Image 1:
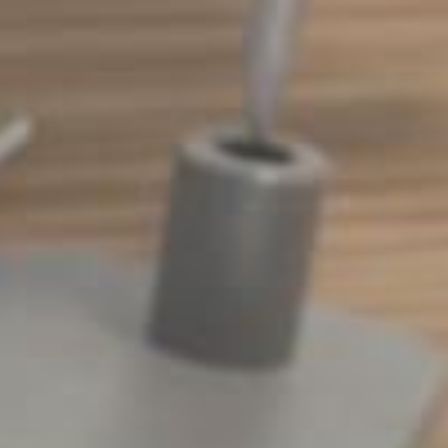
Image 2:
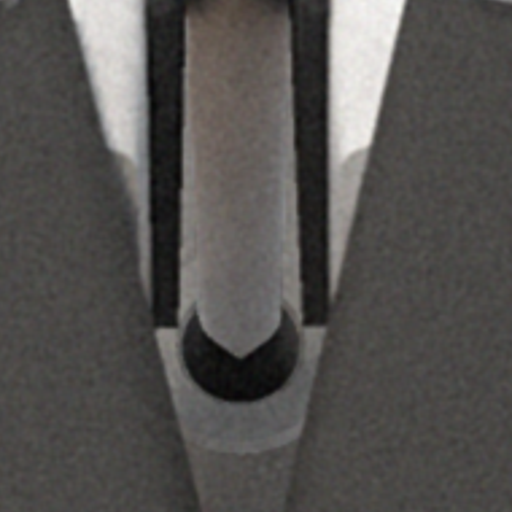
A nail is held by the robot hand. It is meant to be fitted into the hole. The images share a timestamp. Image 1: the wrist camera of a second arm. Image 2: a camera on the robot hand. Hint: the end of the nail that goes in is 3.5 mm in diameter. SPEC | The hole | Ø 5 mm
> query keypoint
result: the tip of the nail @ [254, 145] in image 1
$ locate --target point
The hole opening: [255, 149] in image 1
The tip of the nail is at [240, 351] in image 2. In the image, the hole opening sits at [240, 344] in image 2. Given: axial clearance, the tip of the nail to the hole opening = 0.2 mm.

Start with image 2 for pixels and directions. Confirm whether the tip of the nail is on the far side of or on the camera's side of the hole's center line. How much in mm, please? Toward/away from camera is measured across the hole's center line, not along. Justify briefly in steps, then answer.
Image 2: leading end at [240, 351], hole at [240, 344]
Image 1: leading end at [254, 145], hole at [255, 149]
Let g be the gap along the axis, d the offset away from image 2's camera, and s the offset to the right in image 2
s ≈ 0.0 mm
In image 2 it looks -0.3 mm out along the axis: 0.34 g + 0.94 d = -0.3
In image 1 it looks 0.2 mm out along the axis: 0.96 g - 0.25 d - 0.09 s = 0.2
Solving: g = 0.1 mm, d = -0.4 mm
=> Camera's side, 0.4 mm
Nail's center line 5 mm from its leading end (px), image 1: [269, 62]
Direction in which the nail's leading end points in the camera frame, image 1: [-0.15, 0.85, 0.50]
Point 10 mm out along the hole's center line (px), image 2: [239, 258]
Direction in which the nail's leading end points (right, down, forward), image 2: [-0.01, 0.50, 0.87]
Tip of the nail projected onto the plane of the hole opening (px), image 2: [240, 353]
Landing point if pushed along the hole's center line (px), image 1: [253, 147]
